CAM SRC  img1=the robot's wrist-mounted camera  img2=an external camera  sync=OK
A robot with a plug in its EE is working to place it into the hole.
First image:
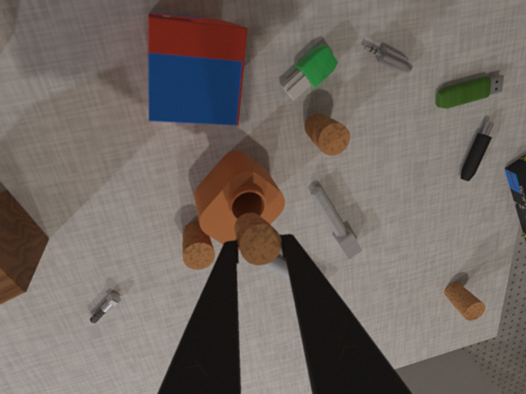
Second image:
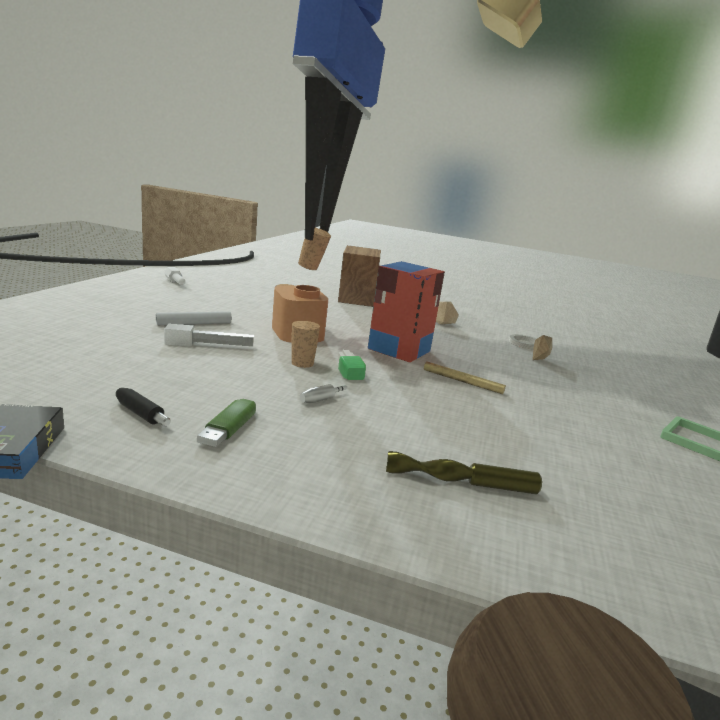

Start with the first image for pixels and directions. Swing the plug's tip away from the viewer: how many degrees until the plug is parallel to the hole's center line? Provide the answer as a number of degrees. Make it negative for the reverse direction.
-14

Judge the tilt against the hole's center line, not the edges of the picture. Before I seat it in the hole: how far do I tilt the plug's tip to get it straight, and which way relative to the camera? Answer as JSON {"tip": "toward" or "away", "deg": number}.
{"tip": "toward", "deg": 14}

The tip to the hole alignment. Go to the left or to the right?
Right

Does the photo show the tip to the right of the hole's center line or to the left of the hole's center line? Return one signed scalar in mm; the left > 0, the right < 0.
4.2

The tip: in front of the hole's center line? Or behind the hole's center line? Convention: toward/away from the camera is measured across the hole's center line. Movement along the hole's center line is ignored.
Behind

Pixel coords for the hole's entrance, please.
(248, 207)

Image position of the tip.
(249, 227)

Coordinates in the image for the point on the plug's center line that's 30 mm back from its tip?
(260, 243)

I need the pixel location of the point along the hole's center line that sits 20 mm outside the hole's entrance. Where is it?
(255, 223)

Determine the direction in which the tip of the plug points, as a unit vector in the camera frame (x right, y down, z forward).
[-0.21, -0.20, 0.96]

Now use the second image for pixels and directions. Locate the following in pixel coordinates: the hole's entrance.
(307, 288)

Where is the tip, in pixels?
(307, 266)

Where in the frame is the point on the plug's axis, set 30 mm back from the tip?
(318, 234)

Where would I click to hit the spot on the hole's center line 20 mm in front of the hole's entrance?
(309, 265)

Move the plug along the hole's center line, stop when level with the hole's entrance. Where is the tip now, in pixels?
(305, 286)

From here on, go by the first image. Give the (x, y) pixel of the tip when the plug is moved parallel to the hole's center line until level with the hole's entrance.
(243, 212)
